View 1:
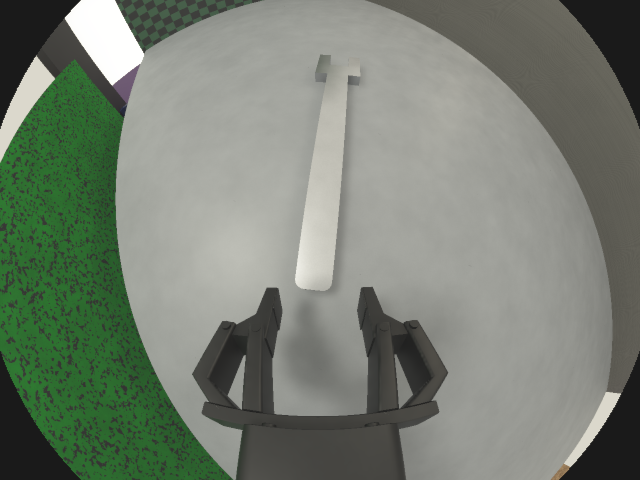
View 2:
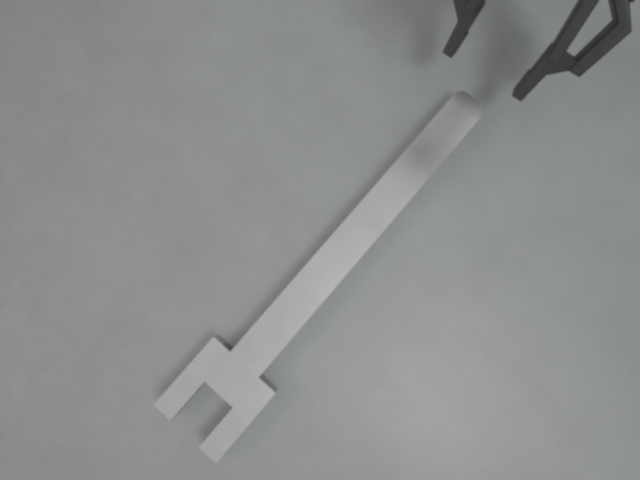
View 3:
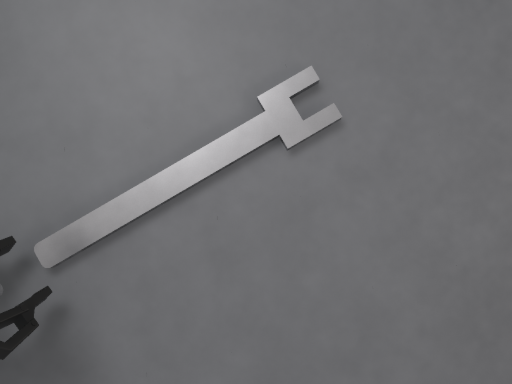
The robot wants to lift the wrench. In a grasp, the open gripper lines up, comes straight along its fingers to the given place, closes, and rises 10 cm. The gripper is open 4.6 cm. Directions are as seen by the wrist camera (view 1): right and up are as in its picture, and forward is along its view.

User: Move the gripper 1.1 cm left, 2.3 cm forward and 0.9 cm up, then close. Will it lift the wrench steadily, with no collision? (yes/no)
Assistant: no

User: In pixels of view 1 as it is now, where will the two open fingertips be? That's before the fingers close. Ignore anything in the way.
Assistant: [270, 277] and [336, 277]

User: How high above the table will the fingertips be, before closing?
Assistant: 1.3 cm
